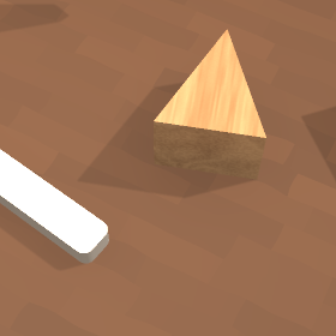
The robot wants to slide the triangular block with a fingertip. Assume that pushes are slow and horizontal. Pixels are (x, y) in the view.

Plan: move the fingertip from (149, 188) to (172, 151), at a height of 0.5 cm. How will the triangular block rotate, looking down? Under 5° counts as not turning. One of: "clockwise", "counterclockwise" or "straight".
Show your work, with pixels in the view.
In the view, it goes mostly up.
The center of mass is at (213, 117). Projected to the push's height, it's at (211, 132).
The push's line passes left of the center of mass.
Pushing up, left of the center of mass, turns it clockwise.
Answer: clockwise
